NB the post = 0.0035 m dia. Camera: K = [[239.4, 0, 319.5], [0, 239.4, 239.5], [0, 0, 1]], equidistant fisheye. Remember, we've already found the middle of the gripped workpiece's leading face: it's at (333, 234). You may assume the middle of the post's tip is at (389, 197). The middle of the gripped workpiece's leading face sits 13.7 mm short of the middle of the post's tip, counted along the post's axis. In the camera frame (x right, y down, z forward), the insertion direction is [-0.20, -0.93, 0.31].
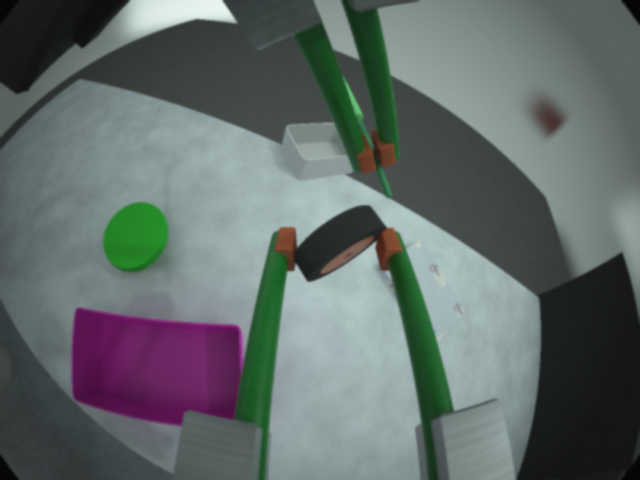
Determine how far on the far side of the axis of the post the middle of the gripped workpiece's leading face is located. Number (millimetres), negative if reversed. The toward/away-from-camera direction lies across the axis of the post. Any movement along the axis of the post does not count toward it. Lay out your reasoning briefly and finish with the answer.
Leading end at (333, 234), post at (389, 197)
Gap along the axis ≈ 13.7 mm
Pushed straight on, it lands at (326, 207)
Its miss has a component of 7.7 px towards the camera
Scale that way ≈ 0.83 px/mm
Offset = 7.7 / 0.83 = 9.3 mm
So: -9.3
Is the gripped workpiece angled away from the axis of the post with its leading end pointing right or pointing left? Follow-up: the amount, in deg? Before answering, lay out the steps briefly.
Leading end at (333, 234)
10 mm back along its center line: (345, 251)
If it were straight, that would be at (337, 254)
The difference has a component of 7.4 px right
At about 2.2 px/mm, that's 7.4 / 2.2 = 3.4 mm
Its rear end leans asin(3.4 / 10) = 20° that way, so its leading end points left
So: left, 20°
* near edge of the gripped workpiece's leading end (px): (323, 222)
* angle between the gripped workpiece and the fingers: 45°
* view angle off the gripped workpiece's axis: 75°
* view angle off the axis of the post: 67°
